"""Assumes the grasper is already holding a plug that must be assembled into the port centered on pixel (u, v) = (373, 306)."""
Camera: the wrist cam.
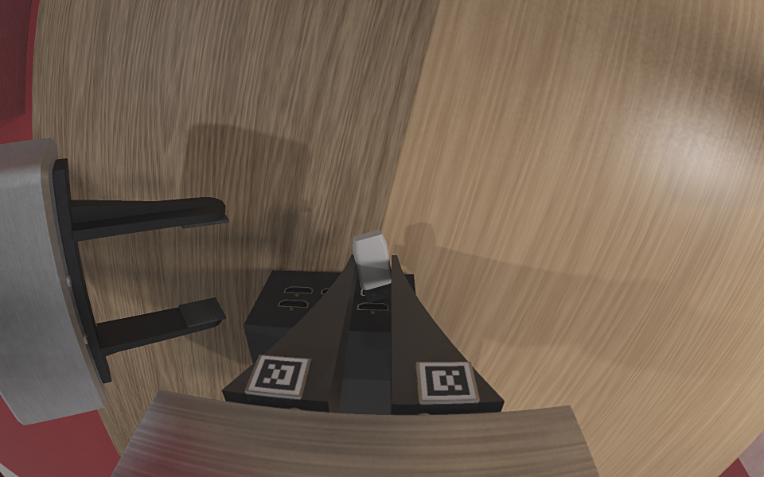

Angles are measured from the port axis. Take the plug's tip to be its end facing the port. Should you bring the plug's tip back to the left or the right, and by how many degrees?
The left, 9°
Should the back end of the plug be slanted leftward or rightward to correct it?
It should be slanted rightward.
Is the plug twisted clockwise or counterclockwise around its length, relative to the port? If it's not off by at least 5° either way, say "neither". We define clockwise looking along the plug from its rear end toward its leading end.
counterclockwise
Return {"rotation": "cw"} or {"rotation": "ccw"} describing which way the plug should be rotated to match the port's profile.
{"rotation": "cw"}
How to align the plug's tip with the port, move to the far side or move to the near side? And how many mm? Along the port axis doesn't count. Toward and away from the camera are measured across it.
near side, 4.5 mm
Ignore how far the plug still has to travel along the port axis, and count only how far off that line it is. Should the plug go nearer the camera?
Yes
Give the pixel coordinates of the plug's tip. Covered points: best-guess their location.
(379, 297)
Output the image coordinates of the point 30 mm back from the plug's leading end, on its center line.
(369, 247)
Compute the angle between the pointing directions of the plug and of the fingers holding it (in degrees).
88°
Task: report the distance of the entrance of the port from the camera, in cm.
19.6 cm
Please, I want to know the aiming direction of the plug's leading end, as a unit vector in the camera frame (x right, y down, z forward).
[0.15, 0.88, 0.44]
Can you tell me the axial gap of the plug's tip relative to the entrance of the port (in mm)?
2.5 mm
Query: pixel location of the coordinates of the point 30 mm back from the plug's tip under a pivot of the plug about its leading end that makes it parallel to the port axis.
(380, 246)
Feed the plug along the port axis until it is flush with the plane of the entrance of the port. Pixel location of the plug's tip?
(379, 301)
